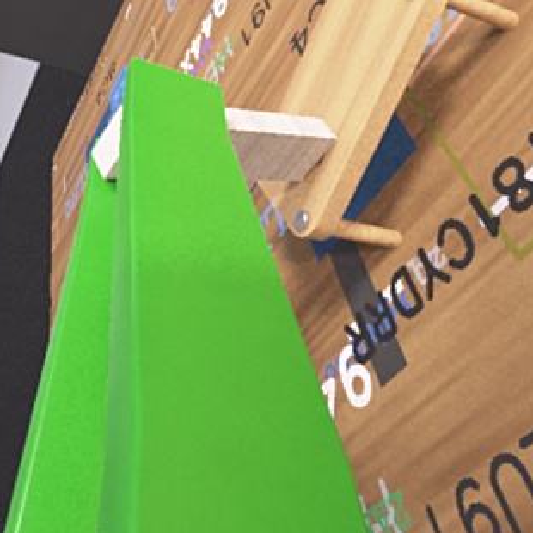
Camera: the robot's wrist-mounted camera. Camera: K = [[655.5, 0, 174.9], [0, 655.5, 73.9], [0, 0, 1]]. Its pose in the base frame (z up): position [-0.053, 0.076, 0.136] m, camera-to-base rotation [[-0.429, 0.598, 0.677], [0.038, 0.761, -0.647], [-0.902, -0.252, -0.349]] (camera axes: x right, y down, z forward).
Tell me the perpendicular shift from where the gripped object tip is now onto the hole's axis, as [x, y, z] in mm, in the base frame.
[1.7, -0.3, 0.0]
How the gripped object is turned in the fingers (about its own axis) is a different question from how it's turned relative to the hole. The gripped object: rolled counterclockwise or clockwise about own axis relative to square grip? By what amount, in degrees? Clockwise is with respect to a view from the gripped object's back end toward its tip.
Counterclockwise, 2°
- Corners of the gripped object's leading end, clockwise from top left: (321, 118), (337, 138), (300, 181), (286, 161)
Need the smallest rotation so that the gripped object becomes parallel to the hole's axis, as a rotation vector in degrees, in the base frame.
[18, 11, 0]
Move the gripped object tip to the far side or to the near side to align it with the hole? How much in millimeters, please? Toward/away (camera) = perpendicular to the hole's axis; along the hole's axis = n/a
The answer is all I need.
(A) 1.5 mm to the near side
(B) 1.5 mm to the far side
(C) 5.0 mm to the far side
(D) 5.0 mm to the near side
B
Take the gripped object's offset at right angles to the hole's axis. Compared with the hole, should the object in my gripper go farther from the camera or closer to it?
It should go farther from the camera.
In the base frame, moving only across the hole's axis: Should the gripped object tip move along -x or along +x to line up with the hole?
+x
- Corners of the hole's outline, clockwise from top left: (322, 122), (335, 134), (309, 187), (298, 174)
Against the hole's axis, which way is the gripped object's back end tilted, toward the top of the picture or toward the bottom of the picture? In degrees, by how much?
Down, 7°
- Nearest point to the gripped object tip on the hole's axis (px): (307, 152)
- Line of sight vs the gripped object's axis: 37°
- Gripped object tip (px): (310, 150)
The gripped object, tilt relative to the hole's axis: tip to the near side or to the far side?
Far side
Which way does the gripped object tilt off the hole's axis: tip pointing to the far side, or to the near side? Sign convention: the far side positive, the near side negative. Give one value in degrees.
+20
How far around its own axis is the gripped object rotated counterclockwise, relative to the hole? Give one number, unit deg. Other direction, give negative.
-16
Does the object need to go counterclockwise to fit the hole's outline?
Yes
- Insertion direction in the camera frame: [0.90, 0.25, 0.35]
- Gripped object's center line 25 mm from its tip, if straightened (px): (231, 129)
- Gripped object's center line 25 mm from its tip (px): (248, 146)
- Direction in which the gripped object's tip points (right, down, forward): [0.75, 0.11, 0.65]
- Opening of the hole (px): (316, 154)
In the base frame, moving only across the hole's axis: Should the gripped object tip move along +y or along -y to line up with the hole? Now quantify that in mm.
-y, 0.3 mm
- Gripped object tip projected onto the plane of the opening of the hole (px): (319, 152)
